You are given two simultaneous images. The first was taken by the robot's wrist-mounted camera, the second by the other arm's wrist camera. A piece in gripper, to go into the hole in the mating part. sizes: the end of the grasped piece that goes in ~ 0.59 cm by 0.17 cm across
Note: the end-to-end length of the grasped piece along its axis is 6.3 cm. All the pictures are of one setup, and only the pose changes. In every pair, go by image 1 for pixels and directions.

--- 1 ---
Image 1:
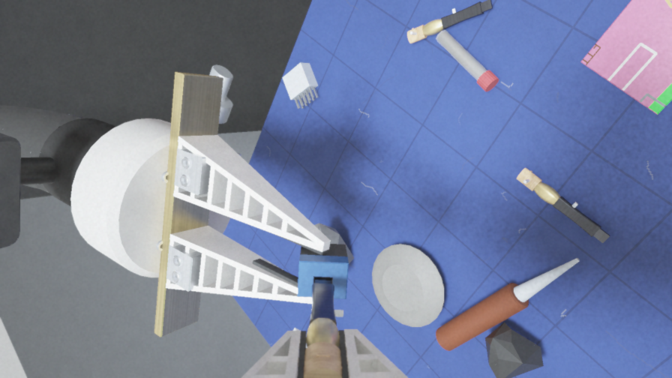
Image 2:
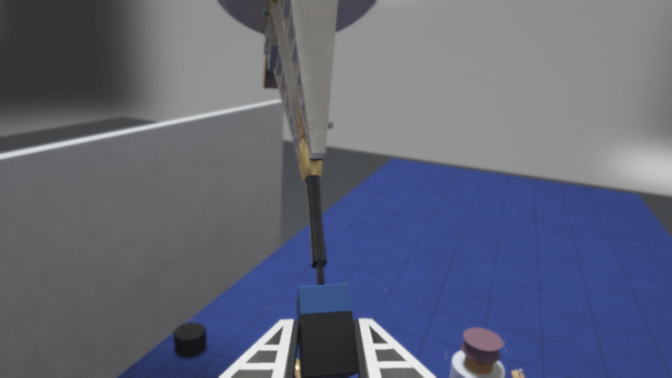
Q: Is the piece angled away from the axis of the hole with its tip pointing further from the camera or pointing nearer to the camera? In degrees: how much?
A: 0 degrees
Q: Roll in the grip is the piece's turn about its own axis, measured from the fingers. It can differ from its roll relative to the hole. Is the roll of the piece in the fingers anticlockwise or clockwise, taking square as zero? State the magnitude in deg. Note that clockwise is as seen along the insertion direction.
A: clockwise, 4 degrees
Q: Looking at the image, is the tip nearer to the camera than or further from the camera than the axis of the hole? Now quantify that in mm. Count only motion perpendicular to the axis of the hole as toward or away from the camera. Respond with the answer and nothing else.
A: 0.0 mm
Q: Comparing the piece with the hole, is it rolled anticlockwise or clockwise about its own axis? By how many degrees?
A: 0 degrees
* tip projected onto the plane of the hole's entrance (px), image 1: [322, 280]
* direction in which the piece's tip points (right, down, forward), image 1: [-0.03, -0.18, 0.98]

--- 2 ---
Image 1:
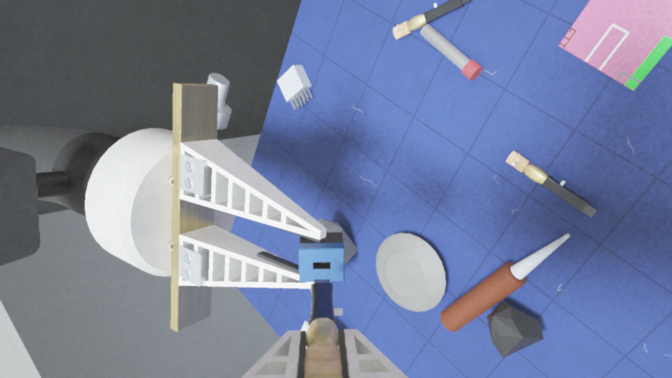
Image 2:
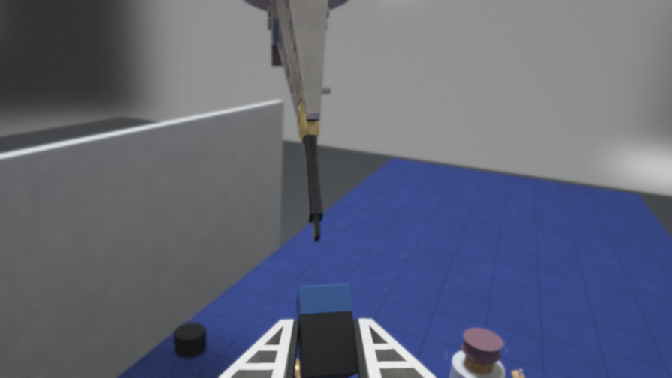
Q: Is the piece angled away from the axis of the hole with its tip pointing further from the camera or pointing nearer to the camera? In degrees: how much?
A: 0 degrees
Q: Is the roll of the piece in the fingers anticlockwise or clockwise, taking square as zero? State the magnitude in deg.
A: 0 degrees
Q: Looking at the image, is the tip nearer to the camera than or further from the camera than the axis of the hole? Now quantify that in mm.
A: 0.0 mm
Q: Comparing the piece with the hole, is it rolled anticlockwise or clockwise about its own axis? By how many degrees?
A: 0 degrees
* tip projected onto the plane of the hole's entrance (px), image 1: [321, 265]
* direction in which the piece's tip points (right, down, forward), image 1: [-0.03, -0.19, 0.98]
